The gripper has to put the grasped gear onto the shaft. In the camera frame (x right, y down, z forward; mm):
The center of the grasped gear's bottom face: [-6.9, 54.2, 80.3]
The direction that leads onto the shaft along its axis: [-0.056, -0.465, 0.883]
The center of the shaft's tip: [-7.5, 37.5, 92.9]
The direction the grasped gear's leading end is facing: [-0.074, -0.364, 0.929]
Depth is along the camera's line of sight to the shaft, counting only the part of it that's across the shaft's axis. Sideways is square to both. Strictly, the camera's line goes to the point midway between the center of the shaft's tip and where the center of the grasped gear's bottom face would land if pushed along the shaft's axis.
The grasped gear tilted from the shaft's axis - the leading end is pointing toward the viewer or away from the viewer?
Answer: away
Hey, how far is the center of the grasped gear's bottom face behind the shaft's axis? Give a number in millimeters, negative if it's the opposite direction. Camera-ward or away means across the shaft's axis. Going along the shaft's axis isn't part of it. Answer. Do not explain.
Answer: 8.9
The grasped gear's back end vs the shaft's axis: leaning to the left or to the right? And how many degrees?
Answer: right, 1°
